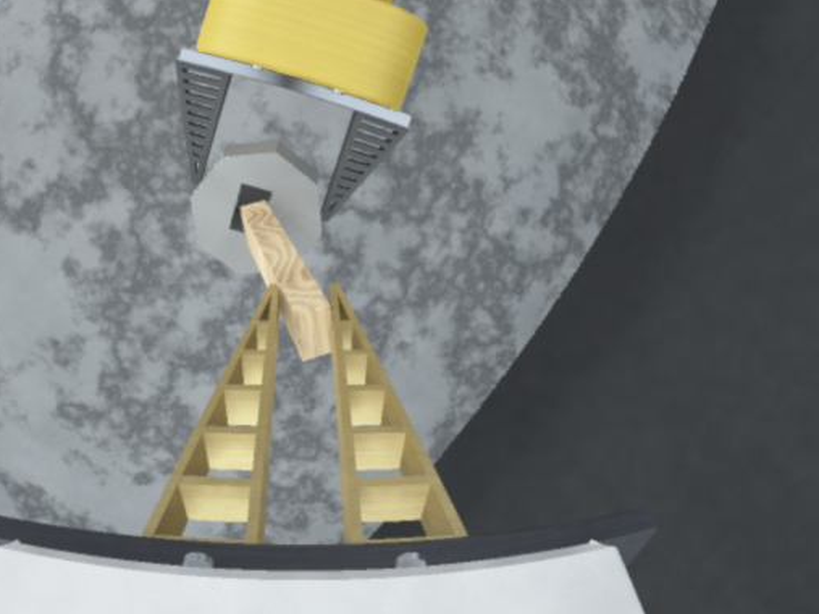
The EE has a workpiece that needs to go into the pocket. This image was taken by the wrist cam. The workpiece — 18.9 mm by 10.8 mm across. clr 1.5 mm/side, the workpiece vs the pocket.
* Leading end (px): (256, 223)
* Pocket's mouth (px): (250, 210)
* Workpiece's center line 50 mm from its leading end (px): (291, 288)
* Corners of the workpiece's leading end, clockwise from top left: (239, 206), (264, 200), (271, 238), (247, 245)
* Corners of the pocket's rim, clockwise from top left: (241, 182), (272, 191), (259, 237), (228, 228)
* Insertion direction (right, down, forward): [0.00, -0.51, 0.86]
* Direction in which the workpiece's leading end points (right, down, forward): [-0.32, -0.58, 0.75]
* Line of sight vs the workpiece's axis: 30°
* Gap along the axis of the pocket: 6.9 mm
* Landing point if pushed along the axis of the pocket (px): (257, 217)
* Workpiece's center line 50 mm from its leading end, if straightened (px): (243, 278)
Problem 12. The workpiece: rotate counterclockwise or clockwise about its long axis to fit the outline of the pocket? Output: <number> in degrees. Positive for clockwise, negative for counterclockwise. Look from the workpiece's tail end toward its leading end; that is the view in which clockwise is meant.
26
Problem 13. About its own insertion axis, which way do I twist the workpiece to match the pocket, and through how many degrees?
Clockwise, through 26 degrees.
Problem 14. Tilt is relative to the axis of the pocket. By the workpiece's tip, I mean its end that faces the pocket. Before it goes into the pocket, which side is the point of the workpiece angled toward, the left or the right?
It's angled toward the left.
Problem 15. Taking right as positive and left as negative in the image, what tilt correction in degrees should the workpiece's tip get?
20°
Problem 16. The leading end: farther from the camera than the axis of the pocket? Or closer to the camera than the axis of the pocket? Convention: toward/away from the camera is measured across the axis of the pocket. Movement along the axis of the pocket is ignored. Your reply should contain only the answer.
Farther
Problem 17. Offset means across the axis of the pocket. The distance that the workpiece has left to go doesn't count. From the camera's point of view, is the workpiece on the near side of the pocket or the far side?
The far side.
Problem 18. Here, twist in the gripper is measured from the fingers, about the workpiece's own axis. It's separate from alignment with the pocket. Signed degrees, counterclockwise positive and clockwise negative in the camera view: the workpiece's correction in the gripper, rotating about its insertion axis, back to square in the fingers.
-7°
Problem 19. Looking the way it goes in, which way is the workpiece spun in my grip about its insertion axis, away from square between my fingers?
Counterclockwise
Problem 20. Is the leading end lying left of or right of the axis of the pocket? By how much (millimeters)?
Right, 3.8 mm
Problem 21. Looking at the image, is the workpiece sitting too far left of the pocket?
No
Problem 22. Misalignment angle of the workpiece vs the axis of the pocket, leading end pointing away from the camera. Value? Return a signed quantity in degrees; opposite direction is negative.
-1
